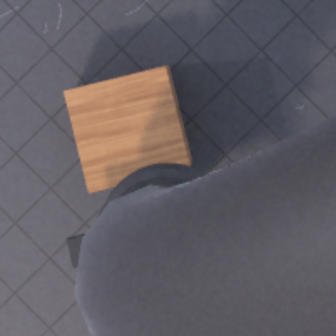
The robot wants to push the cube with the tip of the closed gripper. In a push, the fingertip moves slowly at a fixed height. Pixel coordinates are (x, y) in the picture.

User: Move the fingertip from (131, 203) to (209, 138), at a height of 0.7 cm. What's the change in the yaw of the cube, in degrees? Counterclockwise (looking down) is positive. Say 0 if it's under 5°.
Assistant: 20
